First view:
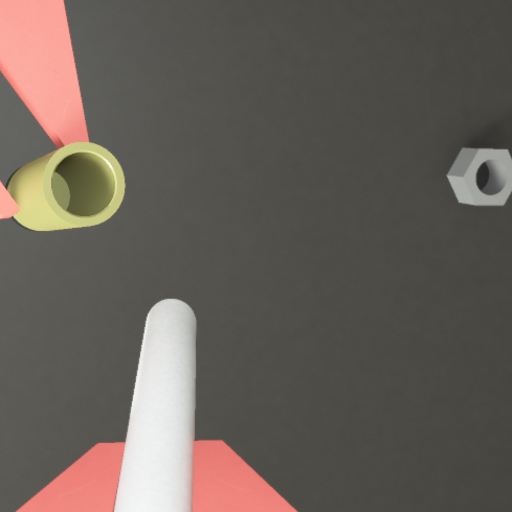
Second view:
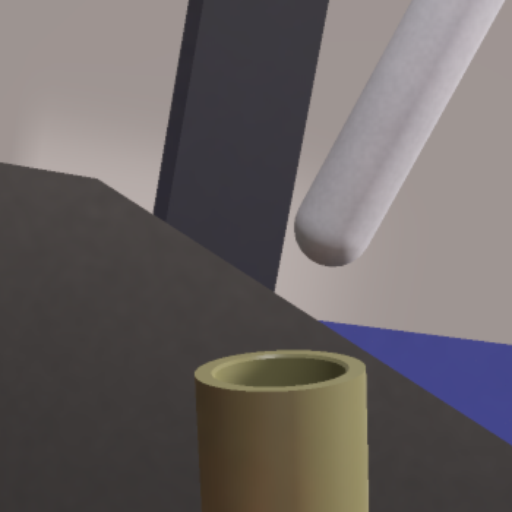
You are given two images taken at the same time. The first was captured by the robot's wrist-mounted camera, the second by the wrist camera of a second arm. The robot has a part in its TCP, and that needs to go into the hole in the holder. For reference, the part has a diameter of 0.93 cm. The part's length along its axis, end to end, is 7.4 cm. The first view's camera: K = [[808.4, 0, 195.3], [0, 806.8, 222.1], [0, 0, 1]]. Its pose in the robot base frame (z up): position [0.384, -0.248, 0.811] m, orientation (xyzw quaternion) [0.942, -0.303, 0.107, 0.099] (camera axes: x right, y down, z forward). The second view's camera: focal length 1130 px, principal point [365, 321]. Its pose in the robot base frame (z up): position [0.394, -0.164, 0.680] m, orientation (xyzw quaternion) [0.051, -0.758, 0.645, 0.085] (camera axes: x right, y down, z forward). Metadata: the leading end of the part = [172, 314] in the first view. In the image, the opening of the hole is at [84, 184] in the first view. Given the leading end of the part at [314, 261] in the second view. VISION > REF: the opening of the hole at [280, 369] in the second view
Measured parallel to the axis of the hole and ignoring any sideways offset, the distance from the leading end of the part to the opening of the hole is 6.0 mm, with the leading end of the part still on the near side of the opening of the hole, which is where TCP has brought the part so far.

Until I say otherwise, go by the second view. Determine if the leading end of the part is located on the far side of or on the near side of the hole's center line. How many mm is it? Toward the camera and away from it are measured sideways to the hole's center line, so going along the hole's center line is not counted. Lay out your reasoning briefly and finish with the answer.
The second view: tip at [314, 261], hole at [280, 369]
The first view: tip at [172, 314], hole at [84, 184]
Let g be the gap along the axis, d the offset away from the second view's camera, and s the offset to the right in the second view
s ≈ 4.0 mm
In the second view it looks 12.7 mm out along the axis: 0.97 g + 0.24 d = 12.7
In the first view it looks 28.4 mm across the axis (down is positive): 0.92 d + 0.38 s = 28.4
Solving: g = 5.9 mm, d = 29.2 mm
So: far side, 29.2 mm
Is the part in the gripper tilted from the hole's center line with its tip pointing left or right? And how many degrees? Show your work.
Tip at [314, 261]
30 mm back along its center line: [439, 34]
If it were straight, that would be at [307, 0]
The difference has a component of 131.3 px right
At about 8.71 px/mm, that's 131.3 / 8.71 = 15.1 mm
Its back end leans asin(15.1 / 30) = 30° that way, so its tip points left
So: left, 30°
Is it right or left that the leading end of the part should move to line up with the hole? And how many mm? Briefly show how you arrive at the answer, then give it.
Tip at [314, 261], hole at [280, 369]
Gap along the axis ≈ 6.0 mm
Pushed straight in, it lands at [316, 310]
Its miss has a component of 36.9 px right
Scale that way ≈ 9.31 px/mm
Offset = 36.9 / 9.31 = 4.0 mm
So: left, 4.0 mm
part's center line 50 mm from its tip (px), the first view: [158, 460]
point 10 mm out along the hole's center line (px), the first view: [100, 179]
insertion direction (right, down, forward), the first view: [-0.41, 0.04, 0.91]
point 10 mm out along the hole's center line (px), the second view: [276, 265]
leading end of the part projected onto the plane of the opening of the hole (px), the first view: [160, 312]
